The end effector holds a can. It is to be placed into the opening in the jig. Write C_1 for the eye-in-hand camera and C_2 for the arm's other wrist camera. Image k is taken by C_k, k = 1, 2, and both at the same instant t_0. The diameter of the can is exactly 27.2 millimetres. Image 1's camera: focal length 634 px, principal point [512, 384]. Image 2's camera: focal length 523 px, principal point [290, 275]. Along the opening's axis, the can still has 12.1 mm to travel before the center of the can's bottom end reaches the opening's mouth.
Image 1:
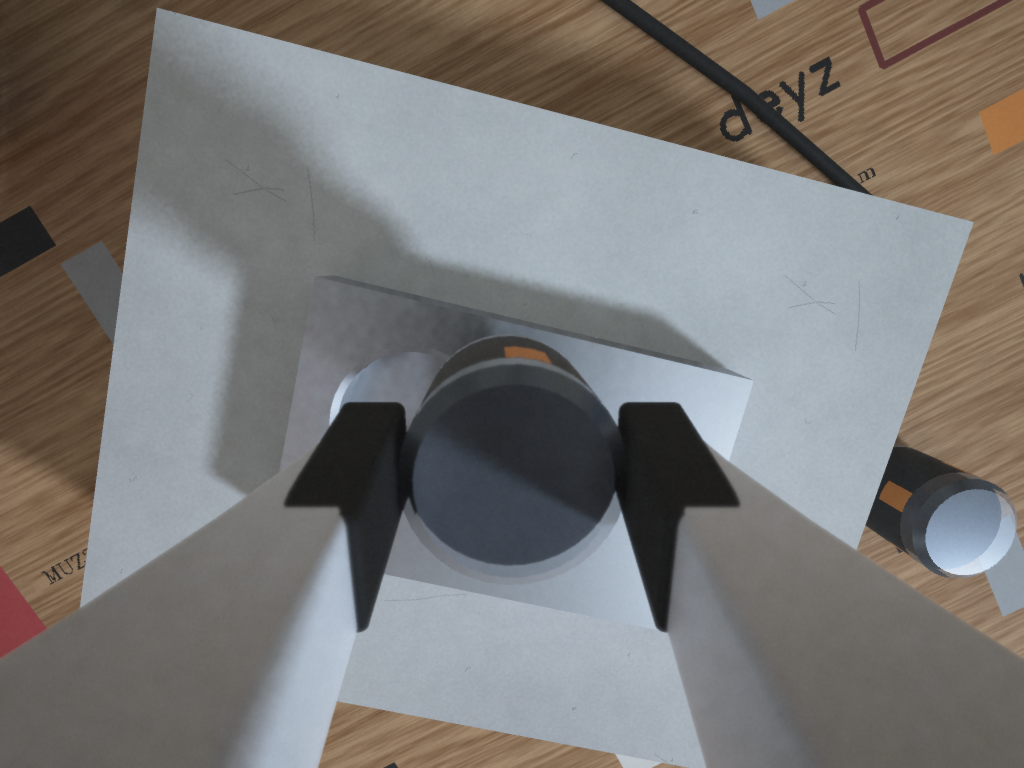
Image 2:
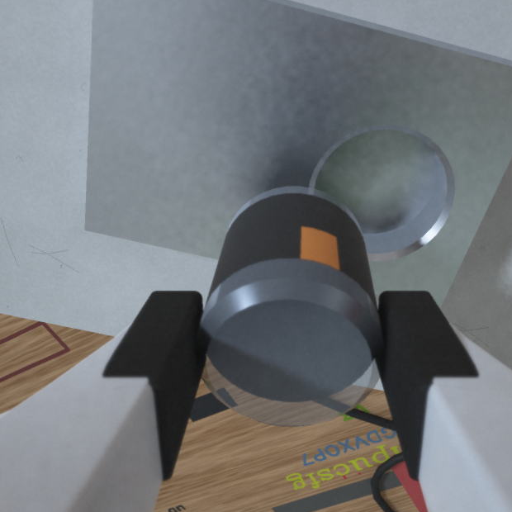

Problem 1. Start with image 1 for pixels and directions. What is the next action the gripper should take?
Shift the can 18 mm to the left and 6 mm toward the bottom of the picture. Then push it straight in.
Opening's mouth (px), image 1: [411, 426]
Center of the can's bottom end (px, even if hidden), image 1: [507, 412]
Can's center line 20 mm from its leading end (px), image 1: [510, 445]
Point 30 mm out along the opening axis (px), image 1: [385, 479]
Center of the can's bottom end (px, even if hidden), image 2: [294, 246]
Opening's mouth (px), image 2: [380, 198]
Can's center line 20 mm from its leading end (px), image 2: [292, 303]
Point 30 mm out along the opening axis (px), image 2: [402, 270]
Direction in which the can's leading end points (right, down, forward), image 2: [0.03, -0.52, 0.85]
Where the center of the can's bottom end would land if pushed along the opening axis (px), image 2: [296, 220]
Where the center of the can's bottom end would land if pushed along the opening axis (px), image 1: [505, 397]
